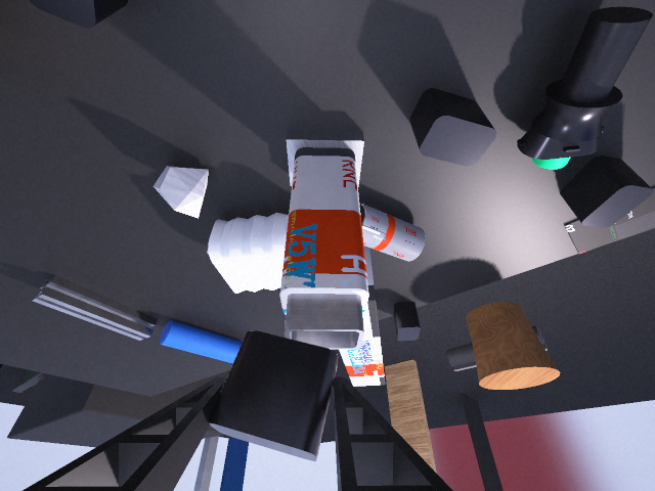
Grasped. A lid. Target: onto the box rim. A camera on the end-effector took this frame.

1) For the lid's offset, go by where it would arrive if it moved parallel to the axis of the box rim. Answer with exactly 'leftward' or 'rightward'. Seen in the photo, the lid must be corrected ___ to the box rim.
rightward
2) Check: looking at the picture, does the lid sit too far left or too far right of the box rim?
Too far left
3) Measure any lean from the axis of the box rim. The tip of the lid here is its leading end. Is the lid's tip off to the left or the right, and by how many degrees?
The right, 14°
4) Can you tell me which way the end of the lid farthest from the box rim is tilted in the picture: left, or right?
Left
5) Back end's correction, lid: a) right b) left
a
